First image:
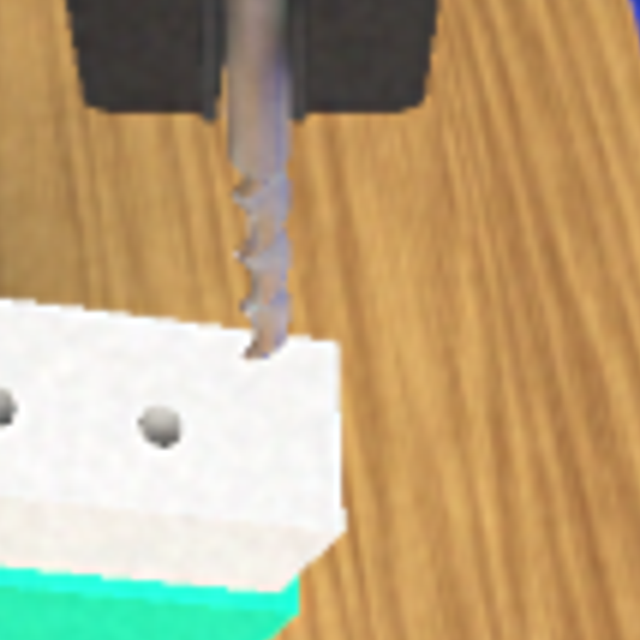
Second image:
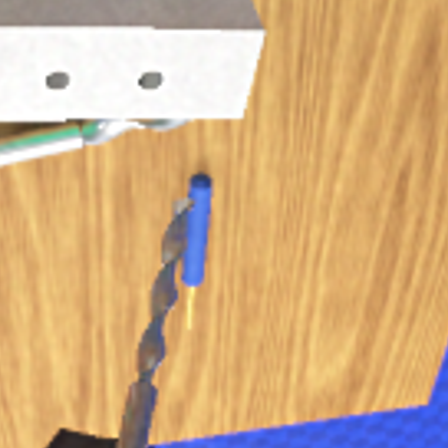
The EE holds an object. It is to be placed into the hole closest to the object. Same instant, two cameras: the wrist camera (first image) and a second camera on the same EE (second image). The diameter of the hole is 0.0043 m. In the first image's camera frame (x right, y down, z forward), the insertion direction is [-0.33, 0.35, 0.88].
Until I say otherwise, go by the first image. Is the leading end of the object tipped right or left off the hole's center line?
Right
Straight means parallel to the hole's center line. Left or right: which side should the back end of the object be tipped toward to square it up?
Right
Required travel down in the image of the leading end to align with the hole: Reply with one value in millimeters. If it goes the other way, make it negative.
-4
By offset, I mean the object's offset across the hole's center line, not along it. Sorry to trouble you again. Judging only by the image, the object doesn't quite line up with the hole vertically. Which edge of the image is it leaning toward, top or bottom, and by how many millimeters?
Bottom, 4 mm
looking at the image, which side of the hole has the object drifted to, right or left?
right
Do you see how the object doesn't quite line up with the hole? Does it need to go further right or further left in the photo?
It needs to go further left.
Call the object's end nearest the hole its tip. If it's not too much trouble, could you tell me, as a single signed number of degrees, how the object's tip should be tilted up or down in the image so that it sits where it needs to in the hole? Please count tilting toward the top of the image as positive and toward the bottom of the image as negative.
-5°
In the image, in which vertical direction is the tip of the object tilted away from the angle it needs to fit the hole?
Up
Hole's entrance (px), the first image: [161, 426]
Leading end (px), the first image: [265, 347]
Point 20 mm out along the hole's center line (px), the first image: [227, 336]
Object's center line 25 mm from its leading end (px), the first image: [261, 220]
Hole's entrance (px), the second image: [151, 80]
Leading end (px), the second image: [184, 202]
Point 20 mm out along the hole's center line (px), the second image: [173, 158]
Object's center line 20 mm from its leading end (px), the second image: [162, 300]
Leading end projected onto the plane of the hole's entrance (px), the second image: [154, 97]
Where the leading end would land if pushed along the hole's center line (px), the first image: [173, 464]
